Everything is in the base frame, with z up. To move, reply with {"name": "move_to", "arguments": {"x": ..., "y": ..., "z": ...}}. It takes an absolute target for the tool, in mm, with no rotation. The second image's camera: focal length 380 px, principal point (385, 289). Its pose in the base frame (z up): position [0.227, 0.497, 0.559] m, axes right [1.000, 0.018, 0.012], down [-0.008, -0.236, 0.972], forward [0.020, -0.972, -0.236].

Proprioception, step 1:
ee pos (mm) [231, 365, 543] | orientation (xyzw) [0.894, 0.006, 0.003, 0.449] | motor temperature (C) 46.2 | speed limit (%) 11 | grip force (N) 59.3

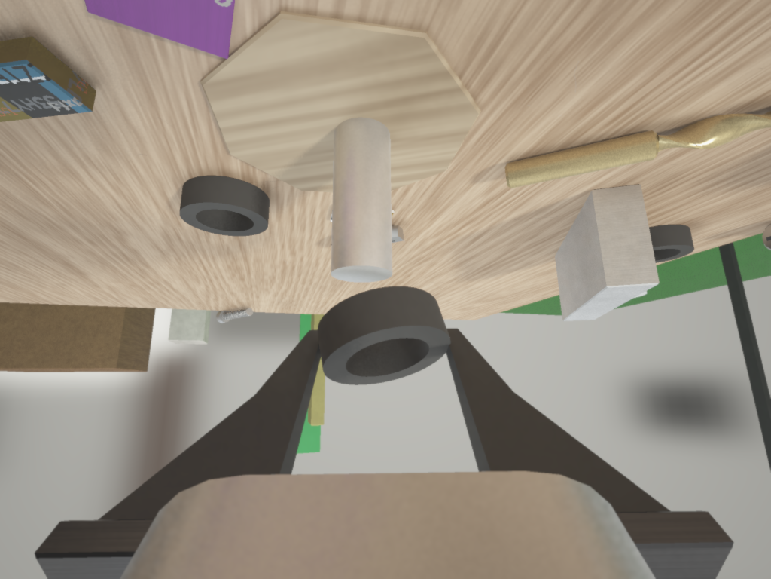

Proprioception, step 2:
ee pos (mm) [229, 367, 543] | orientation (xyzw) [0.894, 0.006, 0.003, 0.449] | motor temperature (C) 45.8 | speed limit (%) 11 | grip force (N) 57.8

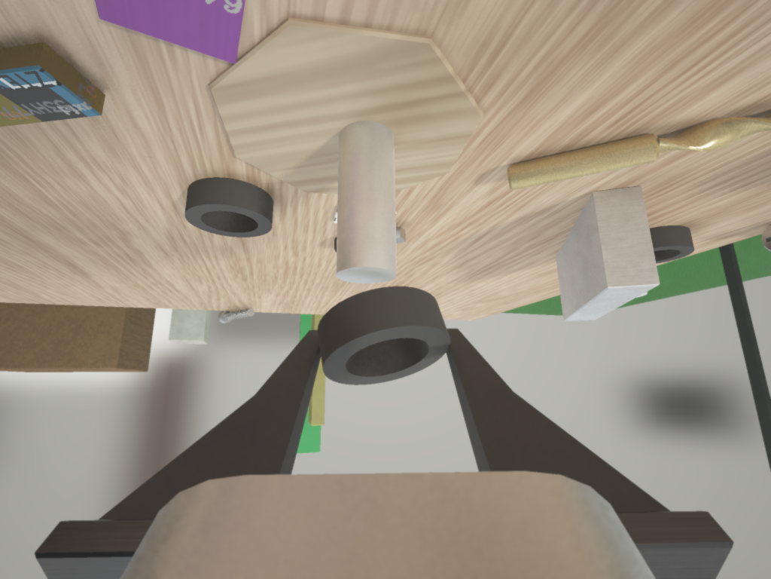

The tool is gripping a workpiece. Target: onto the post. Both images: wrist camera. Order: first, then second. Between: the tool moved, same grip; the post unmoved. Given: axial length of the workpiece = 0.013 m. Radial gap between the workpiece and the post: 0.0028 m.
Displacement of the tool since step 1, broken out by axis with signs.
[-2, 2, 0]
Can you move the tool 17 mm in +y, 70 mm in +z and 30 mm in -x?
{"name": "move_to", "arguments": {"x": 199, "y": 384, "z": 613}}
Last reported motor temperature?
45.8 C
